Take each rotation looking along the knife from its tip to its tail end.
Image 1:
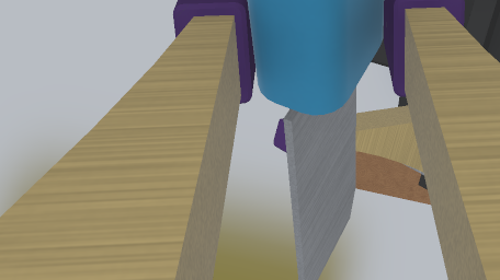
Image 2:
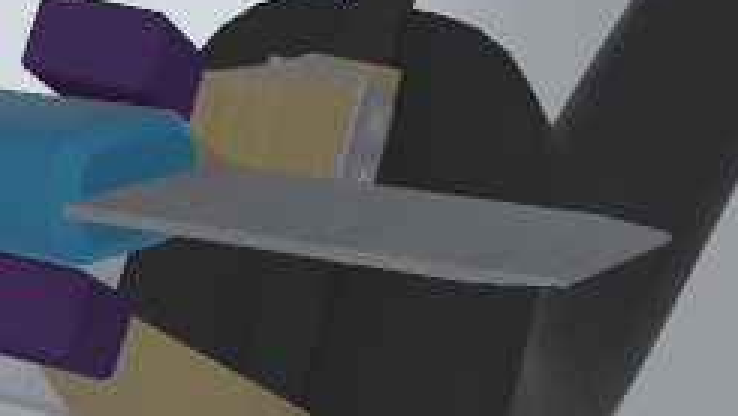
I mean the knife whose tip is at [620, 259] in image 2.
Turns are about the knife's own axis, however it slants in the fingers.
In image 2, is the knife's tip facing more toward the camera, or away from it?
toward
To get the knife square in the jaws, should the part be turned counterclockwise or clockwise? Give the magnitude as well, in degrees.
27.7° clockwise
